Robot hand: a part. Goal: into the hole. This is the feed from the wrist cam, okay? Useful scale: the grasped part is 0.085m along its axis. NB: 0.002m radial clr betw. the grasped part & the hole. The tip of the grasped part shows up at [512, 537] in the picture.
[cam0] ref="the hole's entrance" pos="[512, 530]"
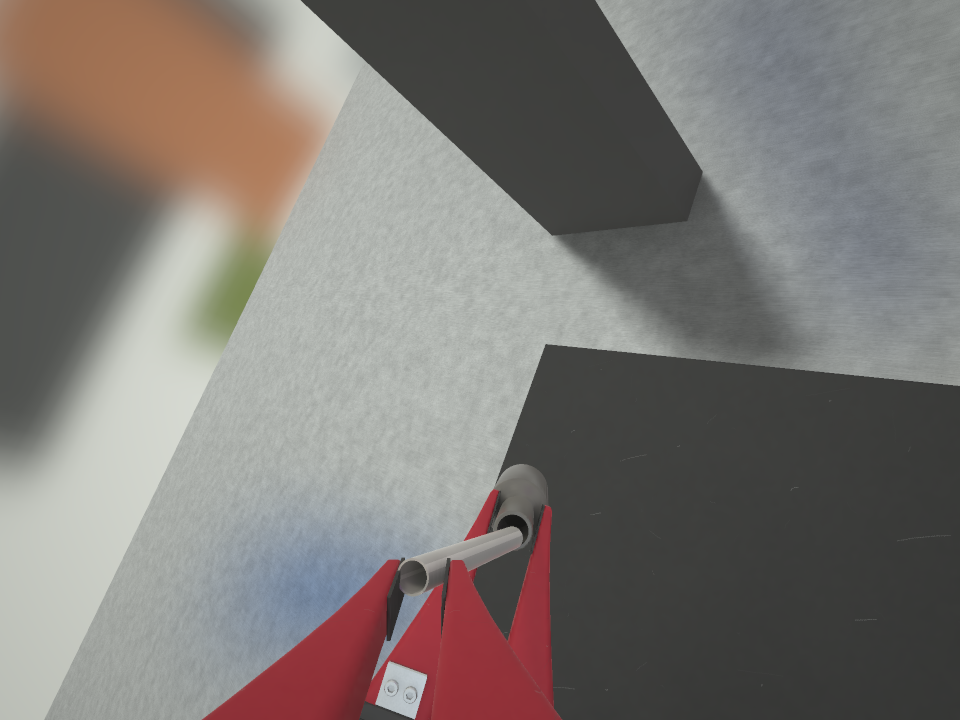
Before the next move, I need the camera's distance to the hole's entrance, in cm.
20.8 cm
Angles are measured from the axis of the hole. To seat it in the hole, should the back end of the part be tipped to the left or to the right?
right
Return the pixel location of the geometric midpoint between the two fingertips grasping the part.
[425, 576]
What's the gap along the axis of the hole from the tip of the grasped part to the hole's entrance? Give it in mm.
Hard to tell from nearly end-on: about 0 to 19 mm. A side view would settle it.
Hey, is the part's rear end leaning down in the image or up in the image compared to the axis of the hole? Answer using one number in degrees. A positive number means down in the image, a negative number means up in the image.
-8
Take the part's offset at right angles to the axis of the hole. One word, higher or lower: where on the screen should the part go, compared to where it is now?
higher
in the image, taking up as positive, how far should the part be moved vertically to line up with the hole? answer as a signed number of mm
+2 mm
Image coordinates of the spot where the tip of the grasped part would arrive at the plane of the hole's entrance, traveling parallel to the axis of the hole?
[512, 536]
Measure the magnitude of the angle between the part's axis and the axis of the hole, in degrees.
15°
